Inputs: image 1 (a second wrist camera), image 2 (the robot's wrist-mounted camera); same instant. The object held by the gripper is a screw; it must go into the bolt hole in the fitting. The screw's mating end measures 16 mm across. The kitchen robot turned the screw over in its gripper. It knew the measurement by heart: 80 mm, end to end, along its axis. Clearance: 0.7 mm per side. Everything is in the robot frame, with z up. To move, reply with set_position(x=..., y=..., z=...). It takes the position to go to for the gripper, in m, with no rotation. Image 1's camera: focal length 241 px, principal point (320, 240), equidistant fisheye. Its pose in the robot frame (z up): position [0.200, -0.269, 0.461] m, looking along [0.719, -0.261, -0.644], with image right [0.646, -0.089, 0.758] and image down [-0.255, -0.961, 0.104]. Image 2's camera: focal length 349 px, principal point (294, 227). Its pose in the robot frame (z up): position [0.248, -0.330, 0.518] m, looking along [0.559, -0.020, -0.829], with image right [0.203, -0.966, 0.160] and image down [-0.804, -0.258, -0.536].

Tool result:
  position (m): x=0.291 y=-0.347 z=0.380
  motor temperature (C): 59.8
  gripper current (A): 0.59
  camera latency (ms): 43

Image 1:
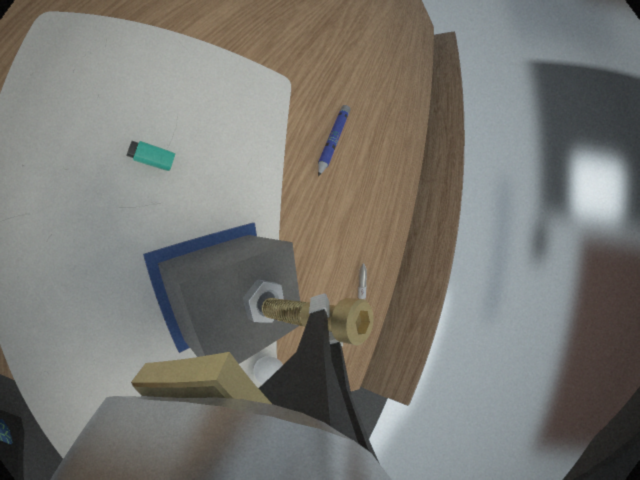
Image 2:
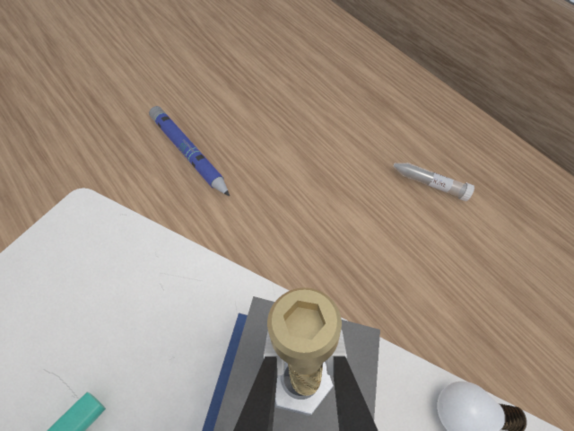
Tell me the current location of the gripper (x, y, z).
x=0.291 y=-0.347 z=0.380
